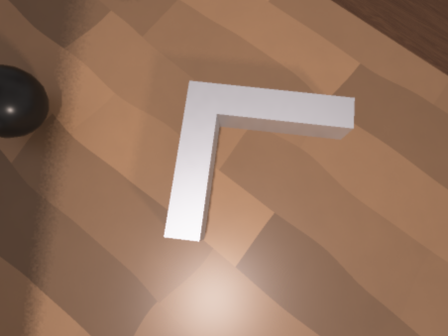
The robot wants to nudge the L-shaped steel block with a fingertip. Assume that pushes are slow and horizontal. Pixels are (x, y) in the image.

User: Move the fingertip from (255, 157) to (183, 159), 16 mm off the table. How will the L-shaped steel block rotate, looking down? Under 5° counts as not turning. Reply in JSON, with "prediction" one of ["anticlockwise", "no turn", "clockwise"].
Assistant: {"prediction": "clockwise"}
